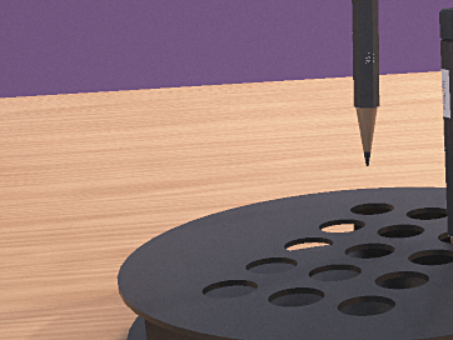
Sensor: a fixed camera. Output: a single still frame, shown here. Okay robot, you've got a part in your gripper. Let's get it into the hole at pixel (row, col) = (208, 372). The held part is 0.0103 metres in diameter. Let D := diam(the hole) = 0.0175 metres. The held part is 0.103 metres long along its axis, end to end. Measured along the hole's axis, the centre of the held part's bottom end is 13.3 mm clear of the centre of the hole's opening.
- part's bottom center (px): (367, 166)
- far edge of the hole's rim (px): (371, 203)
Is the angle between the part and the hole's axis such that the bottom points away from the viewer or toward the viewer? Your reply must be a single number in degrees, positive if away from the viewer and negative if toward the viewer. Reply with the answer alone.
-3
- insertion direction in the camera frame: [0.04, 0.95, 0.32]
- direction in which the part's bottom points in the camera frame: [0.00, 0.97, 0.26]
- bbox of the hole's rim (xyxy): [350, 202, 394, 214]
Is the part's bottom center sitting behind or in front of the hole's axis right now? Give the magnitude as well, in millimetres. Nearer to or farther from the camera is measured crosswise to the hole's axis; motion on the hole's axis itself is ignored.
17.0 mm behind
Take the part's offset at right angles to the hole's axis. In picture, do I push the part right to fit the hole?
Yes
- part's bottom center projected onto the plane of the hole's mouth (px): (369, 197)
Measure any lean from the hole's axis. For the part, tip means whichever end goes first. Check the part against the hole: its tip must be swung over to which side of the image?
Right
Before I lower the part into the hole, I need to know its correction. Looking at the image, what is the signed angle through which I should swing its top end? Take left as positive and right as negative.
3°
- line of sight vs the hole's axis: 75°
